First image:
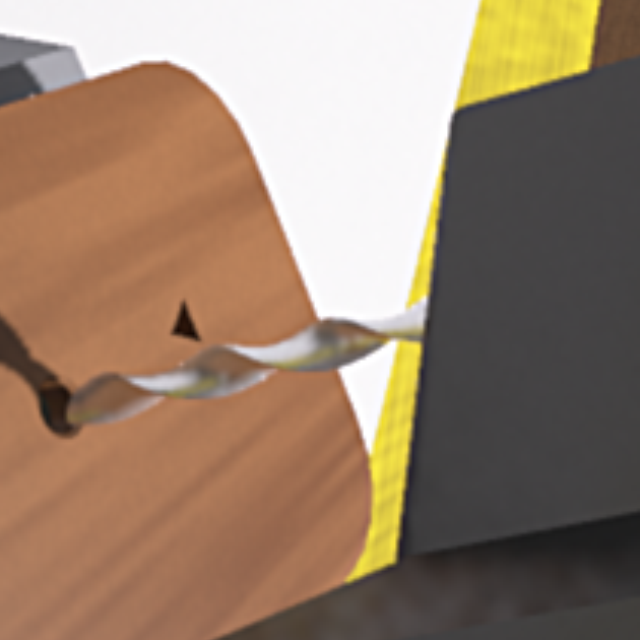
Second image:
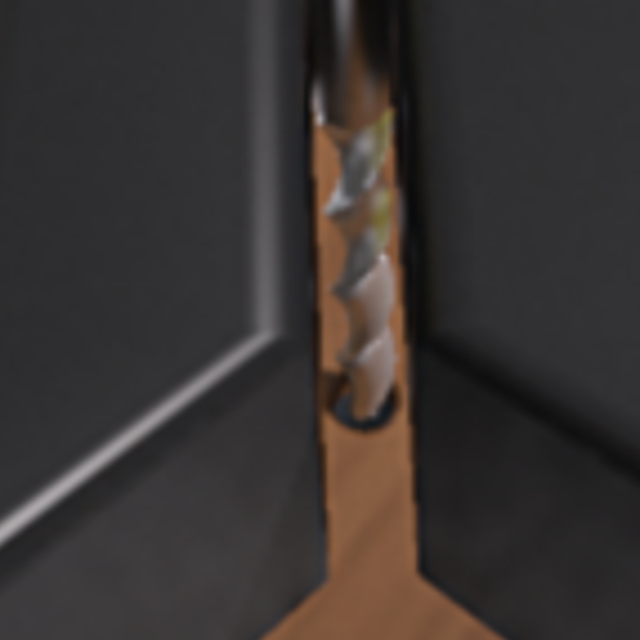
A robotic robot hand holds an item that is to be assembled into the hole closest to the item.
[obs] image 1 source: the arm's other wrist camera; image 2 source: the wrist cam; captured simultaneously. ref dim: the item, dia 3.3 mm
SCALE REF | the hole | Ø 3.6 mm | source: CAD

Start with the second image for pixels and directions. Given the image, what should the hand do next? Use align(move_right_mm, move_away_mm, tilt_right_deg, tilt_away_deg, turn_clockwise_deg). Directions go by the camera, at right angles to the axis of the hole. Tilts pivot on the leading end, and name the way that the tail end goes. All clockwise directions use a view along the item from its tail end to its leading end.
align(-0.1, 0.1, 0, 0, 0)
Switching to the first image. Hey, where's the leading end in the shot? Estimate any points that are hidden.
(78, 404)
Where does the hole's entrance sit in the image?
(62, 406)
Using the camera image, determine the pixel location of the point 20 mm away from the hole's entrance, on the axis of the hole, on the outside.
(331, 341)
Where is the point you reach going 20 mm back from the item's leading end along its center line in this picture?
(349, 338)
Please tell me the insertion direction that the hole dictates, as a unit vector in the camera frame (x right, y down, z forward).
[-0.94, 0.22, 0.27]
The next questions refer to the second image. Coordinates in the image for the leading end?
(365, 392)
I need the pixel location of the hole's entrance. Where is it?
(364, 400)
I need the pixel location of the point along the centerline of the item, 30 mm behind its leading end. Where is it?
(352, 114)
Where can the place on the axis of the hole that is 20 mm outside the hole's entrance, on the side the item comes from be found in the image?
(356, 232)
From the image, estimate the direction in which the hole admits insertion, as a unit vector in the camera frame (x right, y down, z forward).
[0.03, 0.55, 0.84]
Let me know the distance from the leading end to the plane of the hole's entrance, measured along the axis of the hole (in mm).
1 mm
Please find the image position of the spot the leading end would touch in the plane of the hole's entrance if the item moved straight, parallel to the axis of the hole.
(366, 401)
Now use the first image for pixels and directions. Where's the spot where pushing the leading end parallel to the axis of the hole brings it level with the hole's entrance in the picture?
(63, 408)
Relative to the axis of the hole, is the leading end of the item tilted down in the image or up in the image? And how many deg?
0°
